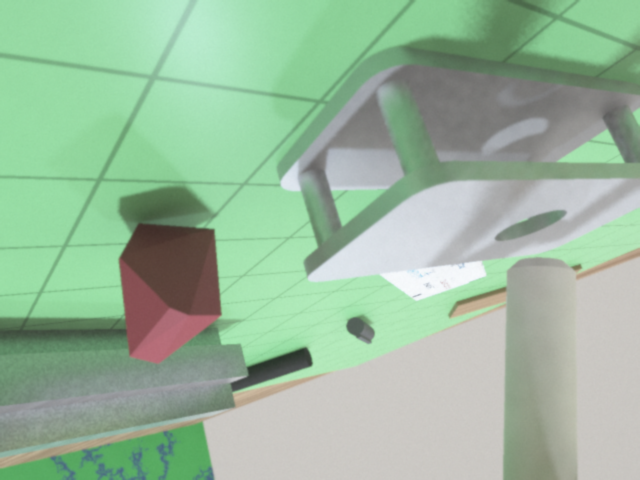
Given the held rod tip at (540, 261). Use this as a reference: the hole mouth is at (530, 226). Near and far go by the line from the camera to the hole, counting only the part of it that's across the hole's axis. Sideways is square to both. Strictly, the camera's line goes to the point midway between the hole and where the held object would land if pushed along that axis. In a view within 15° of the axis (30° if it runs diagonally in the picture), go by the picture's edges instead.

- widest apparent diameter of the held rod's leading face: 46 px
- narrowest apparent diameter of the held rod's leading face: 8 px
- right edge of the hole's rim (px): (566, 212)
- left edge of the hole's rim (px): (494, 239)
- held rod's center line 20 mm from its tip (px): (540, 370)
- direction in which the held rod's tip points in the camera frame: [0.09, -0.97, 0.21]
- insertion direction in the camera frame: [-0.27, -0.91, 0.31]
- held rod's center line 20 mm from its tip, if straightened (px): (585, 365)
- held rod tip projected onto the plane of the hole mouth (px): (529, 234)

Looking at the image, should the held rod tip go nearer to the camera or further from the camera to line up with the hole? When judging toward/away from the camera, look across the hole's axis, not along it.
nearer

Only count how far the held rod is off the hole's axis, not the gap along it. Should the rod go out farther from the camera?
No

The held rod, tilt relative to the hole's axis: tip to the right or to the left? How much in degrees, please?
21.7° right

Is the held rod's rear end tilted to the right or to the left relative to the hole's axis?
left
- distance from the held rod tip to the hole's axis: 6 mm
